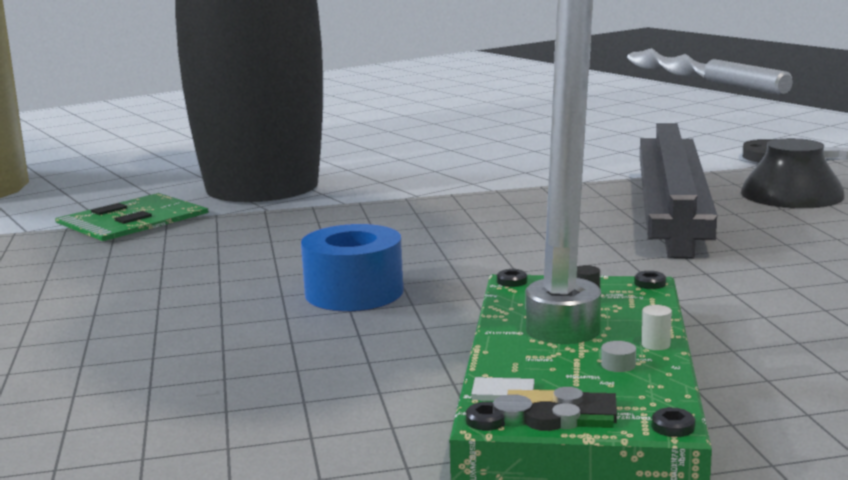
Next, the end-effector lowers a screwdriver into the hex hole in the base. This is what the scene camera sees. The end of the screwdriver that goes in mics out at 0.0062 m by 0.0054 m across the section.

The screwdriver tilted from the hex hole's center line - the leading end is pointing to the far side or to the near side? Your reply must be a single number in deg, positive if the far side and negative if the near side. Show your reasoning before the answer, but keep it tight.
Leading end at (559, 288)
50 mm back along its center line: (573, 30)
If it were straight, that would be at (560, 26)
The difference has a component of 3.0 px to the near side
At about 0.72 px/mm, that's 3.0 / 0.72 = 4.2 mm
Its top leans asin(4.2 / 50) = 5° that way, so its leading end points to the far side
Answer: 5
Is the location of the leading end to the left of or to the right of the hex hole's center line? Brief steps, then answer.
Leading end at (559, 288), hex hole at (563, 289)
Gap along the axis ≈ 0.4 mm
Pushed straight in, it lands at (559, 290)
Its miss has a component of 3.8 px left
Scale that way ≈ 5.22 px/mm
Offset = 3.8 / 5.22 = 0.7 mm
Answer: left
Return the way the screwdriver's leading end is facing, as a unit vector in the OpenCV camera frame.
[0.00, 0.92, 0.39]
